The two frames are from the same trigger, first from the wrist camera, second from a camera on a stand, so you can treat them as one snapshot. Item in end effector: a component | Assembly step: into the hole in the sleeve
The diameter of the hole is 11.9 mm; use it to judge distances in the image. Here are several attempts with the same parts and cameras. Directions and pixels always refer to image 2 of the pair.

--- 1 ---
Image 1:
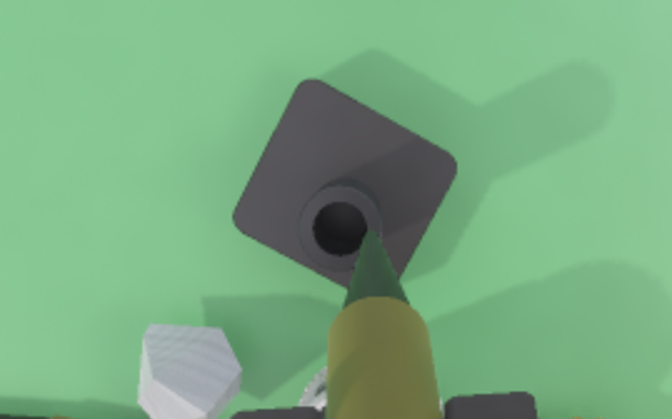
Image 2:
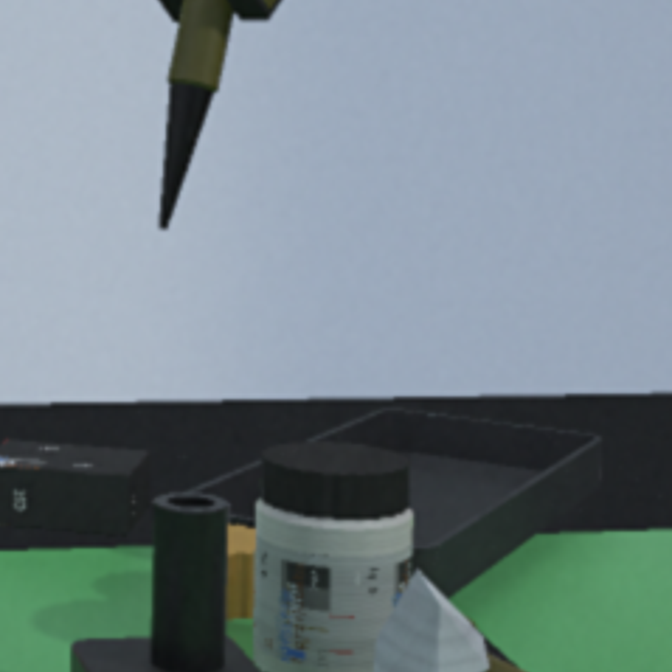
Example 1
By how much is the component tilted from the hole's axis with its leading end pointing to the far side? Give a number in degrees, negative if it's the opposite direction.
-12.3
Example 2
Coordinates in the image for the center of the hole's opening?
(191, 501)
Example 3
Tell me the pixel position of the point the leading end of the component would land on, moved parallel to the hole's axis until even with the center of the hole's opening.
(157, 498)
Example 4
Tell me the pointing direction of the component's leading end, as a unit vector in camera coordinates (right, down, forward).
[-0.22, 0.96, -0.16]

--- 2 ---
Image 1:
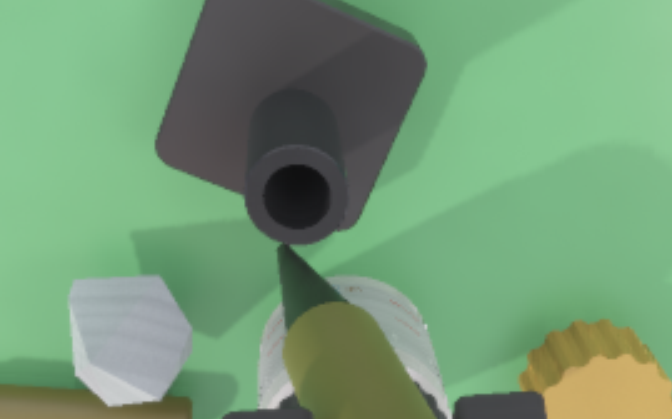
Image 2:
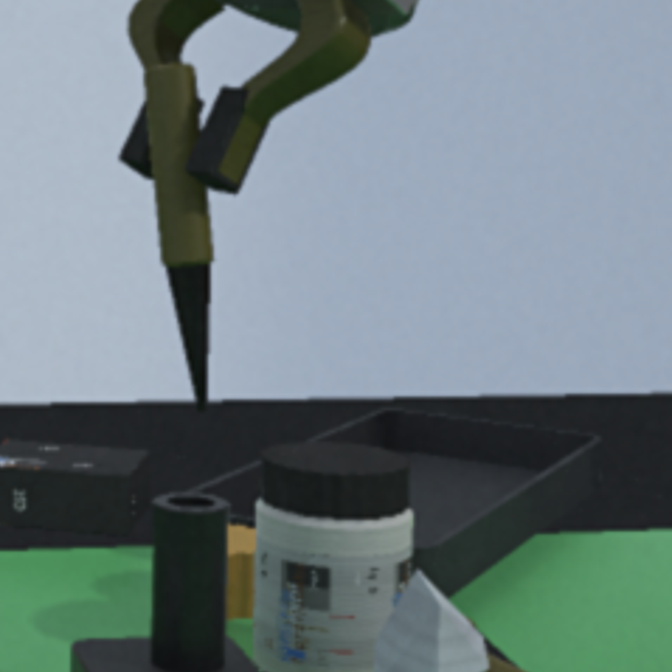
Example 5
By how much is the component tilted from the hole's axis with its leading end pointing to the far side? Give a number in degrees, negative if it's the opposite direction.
-6.7
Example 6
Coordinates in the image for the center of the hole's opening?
(191, 501)
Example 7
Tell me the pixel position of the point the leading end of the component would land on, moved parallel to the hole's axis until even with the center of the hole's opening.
(200, 503)
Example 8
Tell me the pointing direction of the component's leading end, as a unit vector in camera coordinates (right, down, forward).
[0.09, 0.99, -0.09]

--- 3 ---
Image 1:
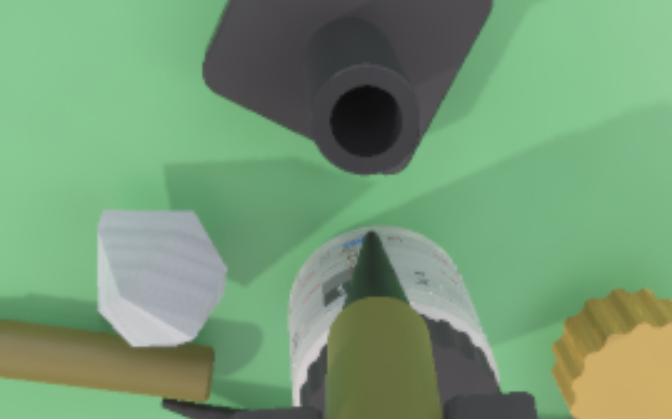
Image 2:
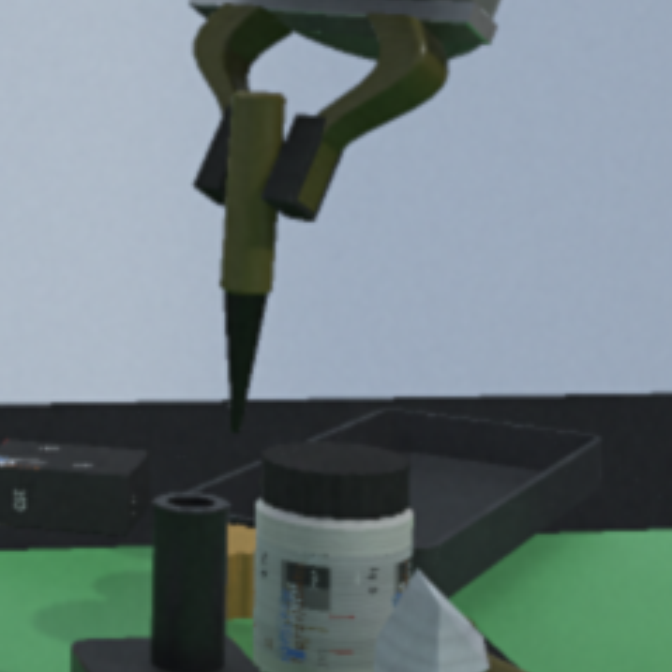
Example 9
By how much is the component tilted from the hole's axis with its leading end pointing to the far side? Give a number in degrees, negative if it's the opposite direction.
2.5
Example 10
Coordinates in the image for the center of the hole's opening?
(191, 501)
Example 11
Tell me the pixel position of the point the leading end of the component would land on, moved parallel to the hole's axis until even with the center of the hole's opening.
(234, 494)
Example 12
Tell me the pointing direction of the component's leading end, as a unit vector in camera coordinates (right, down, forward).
[-0.06, 0.99, 0.08]

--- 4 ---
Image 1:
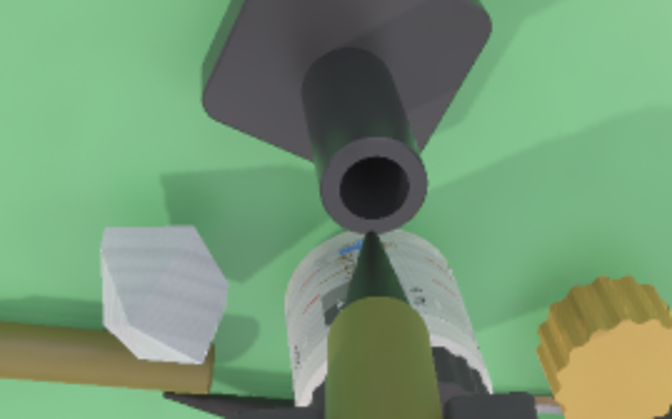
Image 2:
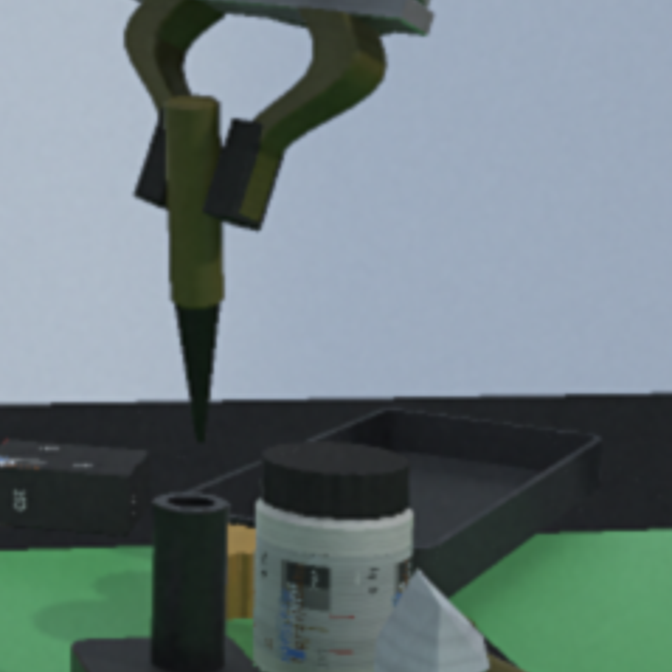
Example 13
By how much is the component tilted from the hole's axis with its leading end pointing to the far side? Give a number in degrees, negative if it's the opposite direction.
10.5
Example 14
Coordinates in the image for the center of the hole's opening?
(191, 501)
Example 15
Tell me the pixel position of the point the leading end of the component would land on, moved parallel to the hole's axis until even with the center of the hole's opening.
(199, 503)
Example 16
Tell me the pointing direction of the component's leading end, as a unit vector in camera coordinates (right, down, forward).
[0.04, 0.98, 0.21]

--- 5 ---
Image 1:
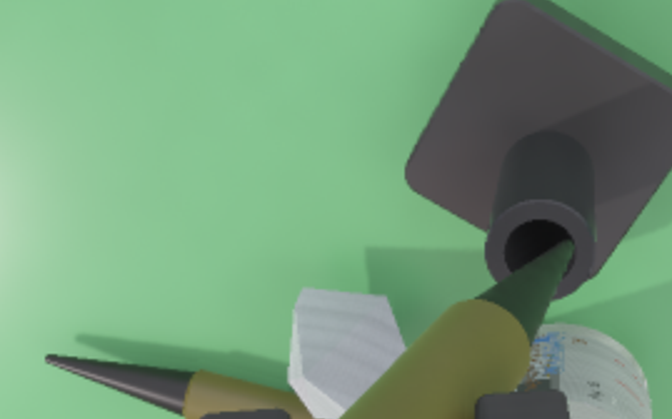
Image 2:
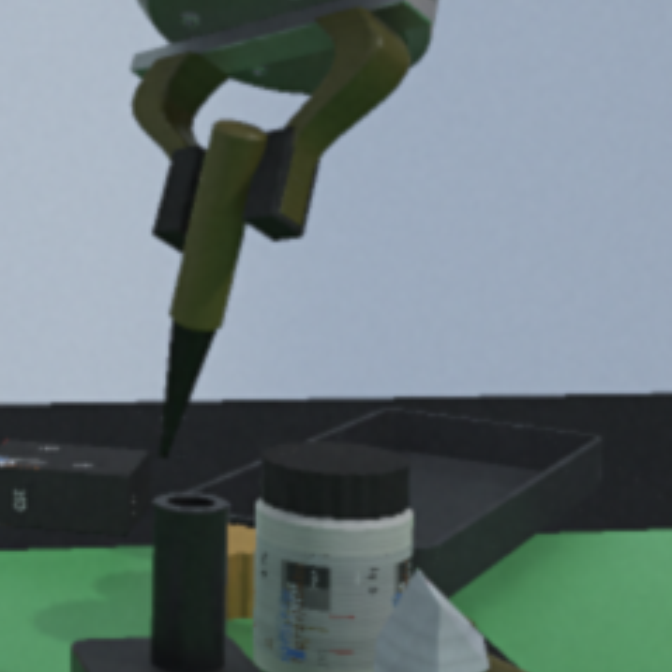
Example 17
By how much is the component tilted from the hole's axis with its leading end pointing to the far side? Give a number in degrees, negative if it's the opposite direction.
11.9
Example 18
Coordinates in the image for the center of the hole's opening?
(191, 501)
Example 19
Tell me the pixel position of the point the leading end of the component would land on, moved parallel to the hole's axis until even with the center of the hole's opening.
(162, 501)
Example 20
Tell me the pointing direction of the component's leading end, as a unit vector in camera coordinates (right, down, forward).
[-0.19, 0.95, 0.25]

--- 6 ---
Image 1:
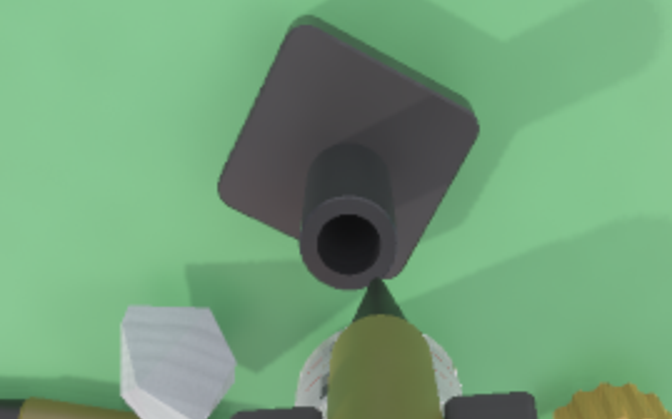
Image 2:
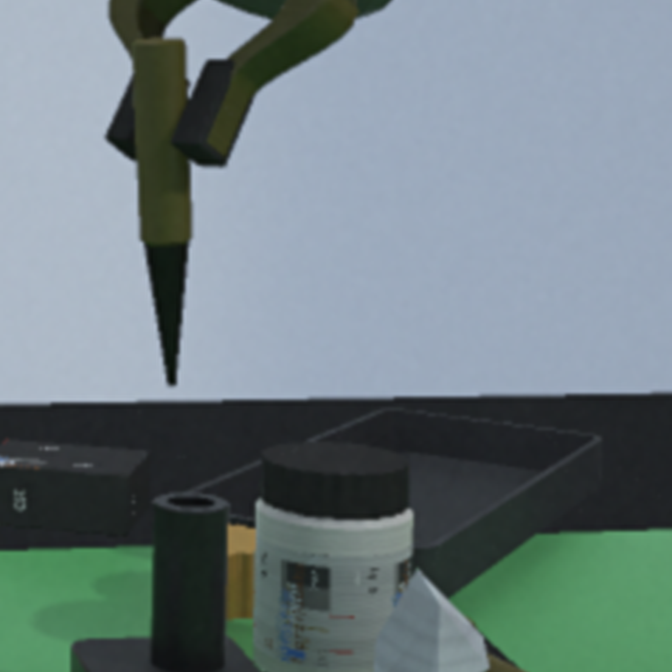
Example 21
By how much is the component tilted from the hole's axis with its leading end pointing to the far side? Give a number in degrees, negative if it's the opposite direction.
3.8
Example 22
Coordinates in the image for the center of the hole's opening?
(191, 501)
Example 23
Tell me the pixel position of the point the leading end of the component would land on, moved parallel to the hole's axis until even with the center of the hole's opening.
(169, 499)
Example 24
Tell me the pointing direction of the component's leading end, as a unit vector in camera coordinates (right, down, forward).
[0.05, 0.99, 0.09]
